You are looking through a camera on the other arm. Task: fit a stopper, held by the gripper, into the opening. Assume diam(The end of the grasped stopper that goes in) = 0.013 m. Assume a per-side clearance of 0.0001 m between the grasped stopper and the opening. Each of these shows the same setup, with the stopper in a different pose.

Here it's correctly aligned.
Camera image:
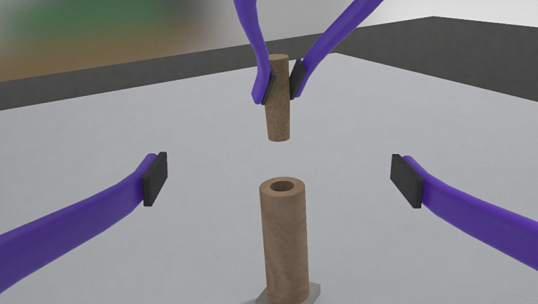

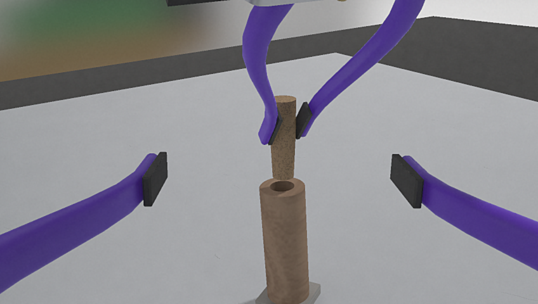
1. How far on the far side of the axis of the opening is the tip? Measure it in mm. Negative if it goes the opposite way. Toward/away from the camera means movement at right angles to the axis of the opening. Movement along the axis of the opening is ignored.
-2
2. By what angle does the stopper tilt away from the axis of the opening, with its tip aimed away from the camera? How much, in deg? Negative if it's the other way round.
-1.1
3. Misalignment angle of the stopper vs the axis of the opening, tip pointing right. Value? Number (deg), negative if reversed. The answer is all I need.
-2.5
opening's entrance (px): (282, 186)
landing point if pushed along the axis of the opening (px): (283, 187)
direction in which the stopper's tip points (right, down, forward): [0.02, 0.93, 0.36]

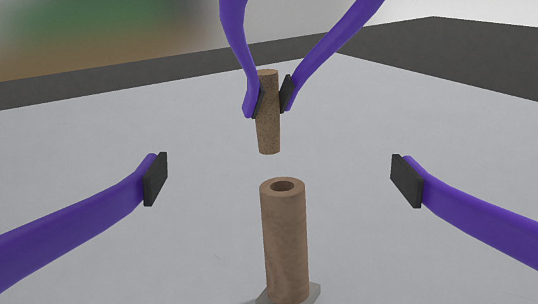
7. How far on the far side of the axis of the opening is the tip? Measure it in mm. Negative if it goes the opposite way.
2
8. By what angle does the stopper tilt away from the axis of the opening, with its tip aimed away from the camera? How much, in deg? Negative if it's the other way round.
0.0
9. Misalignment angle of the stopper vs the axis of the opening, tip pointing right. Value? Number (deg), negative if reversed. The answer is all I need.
0.0
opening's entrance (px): (282, 186)
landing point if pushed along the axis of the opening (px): (271, 185)
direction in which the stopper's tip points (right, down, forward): [0.07, 0.93, 0.37]

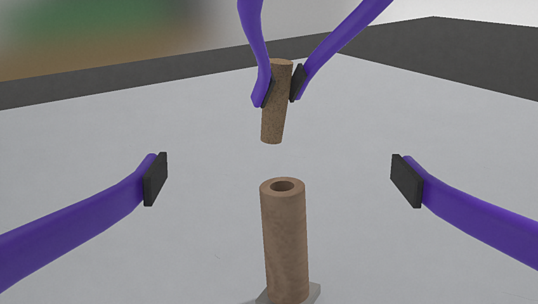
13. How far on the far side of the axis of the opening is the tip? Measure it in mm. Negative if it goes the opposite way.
4
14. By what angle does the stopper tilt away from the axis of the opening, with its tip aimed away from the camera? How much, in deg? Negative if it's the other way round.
0.3
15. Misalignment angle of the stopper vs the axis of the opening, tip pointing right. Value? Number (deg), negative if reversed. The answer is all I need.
-9.3
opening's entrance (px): (282, 186)
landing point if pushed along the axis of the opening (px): (273, 183)
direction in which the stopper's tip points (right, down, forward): [-0.10, 0.92, 0.38]

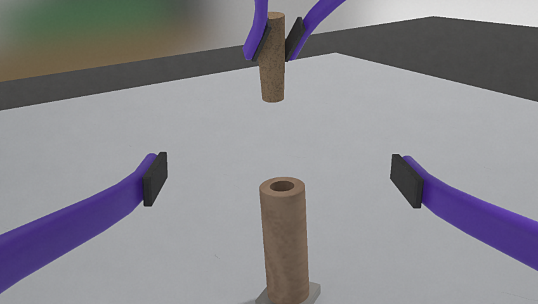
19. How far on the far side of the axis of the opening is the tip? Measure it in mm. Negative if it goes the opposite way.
4
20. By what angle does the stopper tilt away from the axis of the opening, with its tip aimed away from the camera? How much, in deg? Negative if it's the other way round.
7.1
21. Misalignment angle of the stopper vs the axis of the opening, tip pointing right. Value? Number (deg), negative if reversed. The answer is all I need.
-1.2
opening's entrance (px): (282, 186)
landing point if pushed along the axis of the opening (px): (278, 183)
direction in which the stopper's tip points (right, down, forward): [0.04, 0.87, 0.49]
